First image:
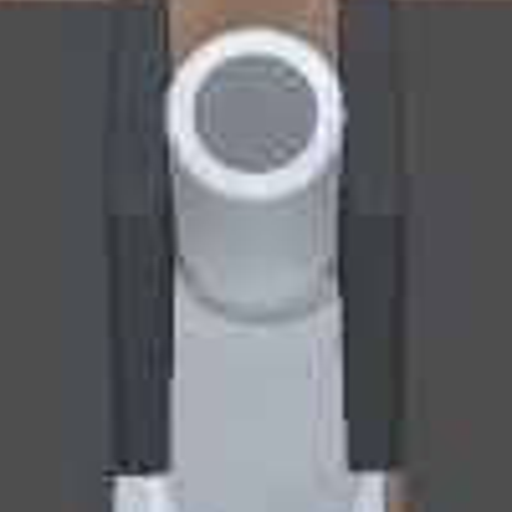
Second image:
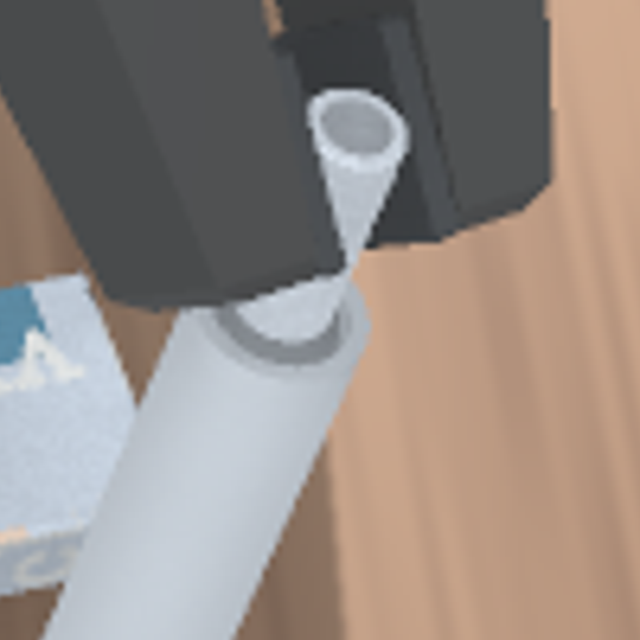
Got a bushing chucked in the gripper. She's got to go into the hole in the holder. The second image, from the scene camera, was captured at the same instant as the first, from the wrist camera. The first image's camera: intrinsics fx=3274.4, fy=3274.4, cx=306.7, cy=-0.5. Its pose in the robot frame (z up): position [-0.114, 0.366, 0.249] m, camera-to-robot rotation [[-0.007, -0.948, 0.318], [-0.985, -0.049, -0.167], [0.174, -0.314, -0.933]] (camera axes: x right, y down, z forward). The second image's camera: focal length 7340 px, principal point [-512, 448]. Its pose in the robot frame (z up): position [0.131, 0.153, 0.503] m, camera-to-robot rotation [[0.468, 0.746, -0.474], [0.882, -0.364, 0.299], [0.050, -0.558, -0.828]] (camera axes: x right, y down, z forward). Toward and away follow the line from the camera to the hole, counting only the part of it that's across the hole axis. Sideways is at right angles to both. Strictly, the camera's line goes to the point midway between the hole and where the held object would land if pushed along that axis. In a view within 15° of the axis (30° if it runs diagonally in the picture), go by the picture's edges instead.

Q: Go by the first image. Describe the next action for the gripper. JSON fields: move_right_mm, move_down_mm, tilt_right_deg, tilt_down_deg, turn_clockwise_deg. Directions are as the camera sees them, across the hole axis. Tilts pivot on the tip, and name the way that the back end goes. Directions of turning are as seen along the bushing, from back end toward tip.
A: {"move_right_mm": 0.3, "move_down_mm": -0.5, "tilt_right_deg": 0, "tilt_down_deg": 0, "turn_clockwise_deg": 0}
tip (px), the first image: [256, 227]
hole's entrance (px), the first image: [263, 217]
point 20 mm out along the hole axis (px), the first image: [262, 81]
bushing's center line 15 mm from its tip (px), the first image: [255, 130]
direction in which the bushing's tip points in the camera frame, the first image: [-0.01, 0.31, 0.95]
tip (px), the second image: [281, 301]
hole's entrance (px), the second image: [281, 309]
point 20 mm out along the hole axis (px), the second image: [368, 109]
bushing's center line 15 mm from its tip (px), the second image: [346, 152]
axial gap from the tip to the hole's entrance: 0.2 mm
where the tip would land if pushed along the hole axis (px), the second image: [280, 302]
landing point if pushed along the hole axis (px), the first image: [256, 228]
